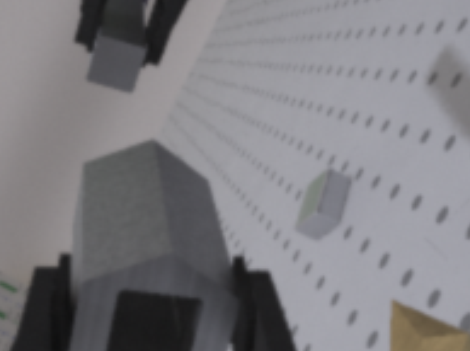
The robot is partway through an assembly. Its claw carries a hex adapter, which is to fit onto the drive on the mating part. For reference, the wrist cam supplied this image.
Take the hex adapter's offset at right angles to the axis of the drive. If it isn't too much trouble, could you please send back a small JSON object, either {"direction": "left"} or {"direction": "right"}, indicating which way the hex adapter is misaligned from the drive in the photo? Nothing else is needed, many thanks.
{"direction": "right"}
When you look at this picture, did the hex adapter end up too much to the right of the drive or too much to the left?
right
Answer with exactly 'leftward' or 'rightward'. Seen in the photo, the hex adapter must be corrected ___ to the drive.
leftward
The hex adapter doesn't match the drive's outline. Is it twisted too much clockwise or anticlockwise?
anticlockwise
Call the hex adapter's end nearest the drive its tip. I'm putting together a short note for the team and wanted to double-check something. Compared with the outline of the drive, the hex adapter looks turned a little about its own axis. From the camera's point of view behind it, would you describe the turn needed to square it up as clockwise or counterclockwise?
Clockwise
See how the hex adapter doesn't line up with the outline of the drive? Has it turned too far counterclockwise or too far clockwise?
counterclockwise
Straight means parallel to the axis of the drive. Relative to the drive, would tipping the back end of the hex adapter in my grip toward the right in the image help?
No
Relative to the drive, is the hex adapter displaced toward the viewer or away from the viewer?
Away from the viewer
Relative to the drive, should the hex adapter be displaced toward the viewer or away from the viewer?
Toward the viewer
